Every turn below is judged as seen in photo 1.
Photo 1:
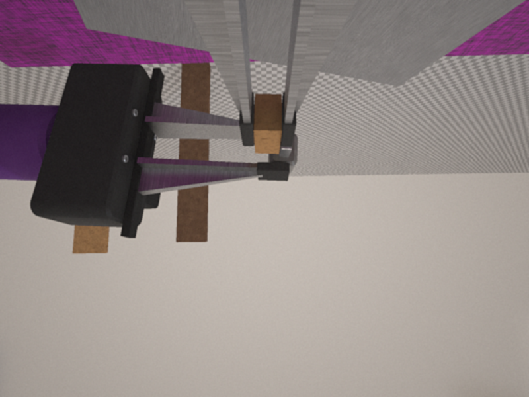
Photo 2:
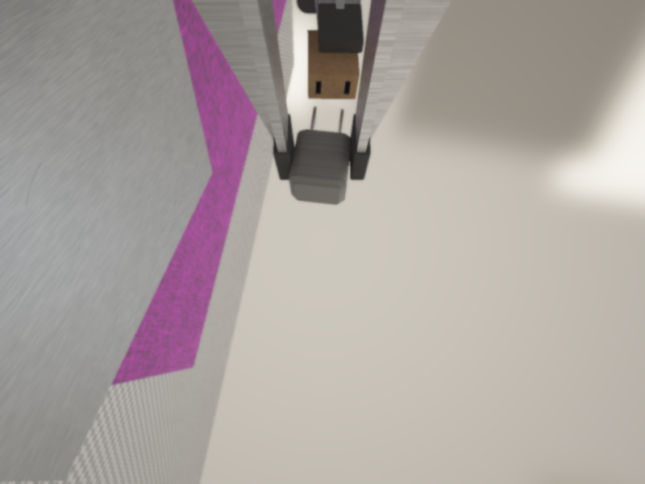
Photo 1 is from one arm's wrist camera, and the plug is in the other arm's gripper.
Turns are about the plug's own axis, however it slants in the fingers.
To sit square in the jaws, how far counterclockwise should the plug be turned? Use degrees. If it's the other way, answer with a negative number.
0
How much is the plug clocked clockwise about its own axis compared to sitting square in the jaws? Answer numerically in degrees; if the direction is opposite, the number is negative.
0
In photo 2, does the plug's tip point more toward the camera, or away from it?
away
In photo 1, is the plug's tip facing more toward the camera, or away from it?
toward
